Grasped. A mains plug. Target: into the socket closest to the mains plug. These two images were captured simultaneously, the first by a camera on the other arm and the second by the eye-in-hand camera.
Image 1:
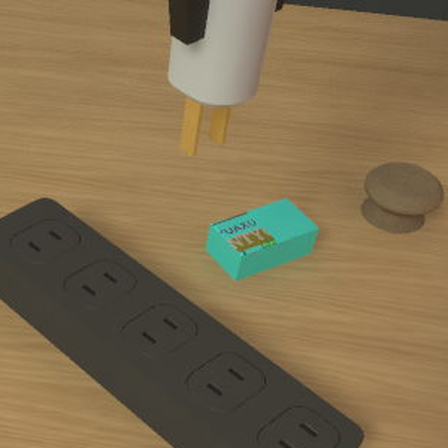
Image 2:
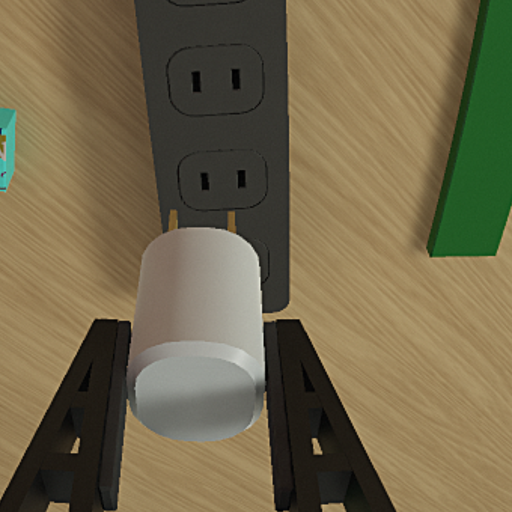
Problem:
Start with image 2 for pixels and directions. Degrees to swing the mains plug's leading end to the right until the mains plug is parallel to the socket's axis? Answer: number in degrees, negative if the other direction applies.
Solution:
-1
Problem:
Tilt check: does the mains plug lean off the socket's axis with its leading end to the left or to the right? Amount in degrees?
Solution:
Right, 1°
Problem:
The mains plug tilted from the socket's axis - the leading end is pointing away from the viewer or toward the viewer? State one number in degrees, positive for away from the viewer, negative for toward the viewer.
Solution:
-2
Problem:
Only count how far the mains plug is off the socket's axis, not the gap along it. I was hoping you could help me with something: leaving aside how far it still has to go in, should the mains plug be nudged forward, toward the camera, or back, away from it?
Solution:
back
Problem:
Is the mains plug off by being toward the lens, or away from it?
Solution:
Toward the lens, 2.3 mm.
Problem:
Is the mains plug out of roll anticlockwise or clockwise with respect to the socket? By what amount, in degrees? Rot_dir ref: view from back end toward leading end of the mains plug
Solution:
Clockwise, 4°
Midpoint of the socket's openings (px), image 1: (160, 330)
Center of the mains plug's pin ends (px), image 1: (202, 147)
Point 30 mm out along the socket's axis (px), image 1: (169, 270)
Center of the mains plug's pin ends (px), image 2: (202, 221)
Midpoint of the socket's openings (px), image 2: (215, 81)
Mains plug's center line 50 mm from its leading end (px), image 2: (195, 402)
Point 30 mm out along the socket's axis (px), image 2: (217, 126)
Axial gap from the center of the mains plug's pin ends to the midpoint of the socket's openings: 77.6 mm
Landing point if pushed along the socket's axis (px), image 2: (202, 74)
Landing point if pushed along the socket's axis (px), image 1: (171, 329)
